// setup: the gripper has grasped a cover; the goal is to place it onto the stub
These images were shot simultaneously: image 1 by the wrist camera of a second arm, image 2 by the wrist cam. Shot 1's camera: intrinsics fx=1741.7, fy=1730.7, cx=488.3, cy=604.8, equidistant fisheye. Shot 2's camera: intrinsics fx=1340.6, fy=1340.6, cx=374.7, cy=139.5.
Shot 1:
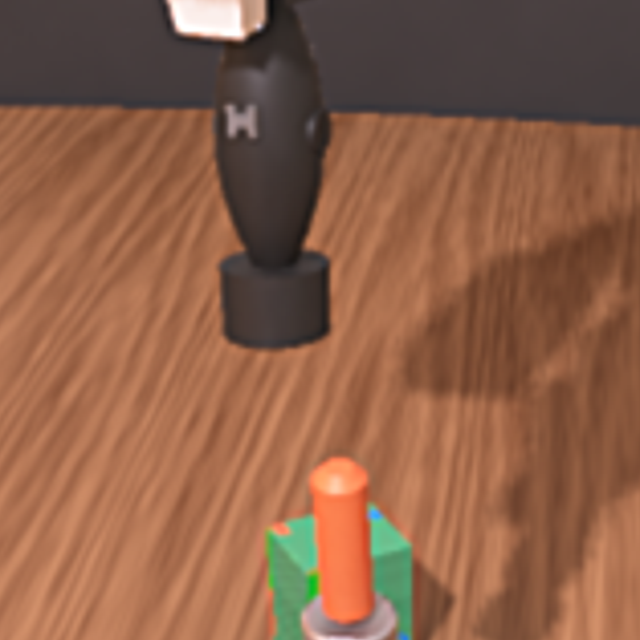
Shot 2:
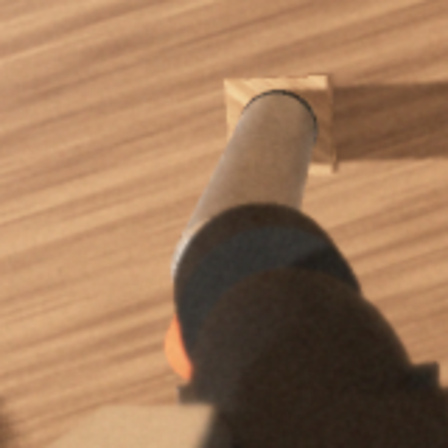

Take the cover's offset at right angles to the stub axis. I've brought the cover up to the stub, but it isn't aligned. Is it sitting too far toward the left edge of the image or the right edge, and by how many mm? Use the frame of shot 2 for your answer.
The right edge, 3.4 mm
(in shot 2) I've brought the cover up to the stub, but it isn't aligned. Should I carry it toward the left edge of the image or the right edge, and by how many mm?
The left edge, 3.4 mm
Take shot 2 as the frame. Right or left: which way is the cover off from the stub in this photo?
It's off to the right.
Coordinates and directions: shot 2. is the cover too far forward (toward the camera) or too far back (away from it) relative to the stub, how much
too far forward, 13.8 mm
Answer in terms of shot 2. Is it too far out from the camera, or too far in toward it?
Too far in toward the camera, 13.8 mm.
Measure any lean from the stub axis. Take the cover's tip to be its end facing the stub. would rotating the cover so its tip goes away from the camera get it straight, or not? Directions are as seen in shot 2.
no
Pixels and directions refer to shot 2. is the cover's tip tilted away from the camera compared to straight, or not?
yes
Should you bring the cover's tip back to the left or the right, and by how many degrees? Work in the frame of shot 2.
The right, 9°
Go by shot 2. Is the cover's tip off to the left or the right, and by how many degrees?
The left, 9°
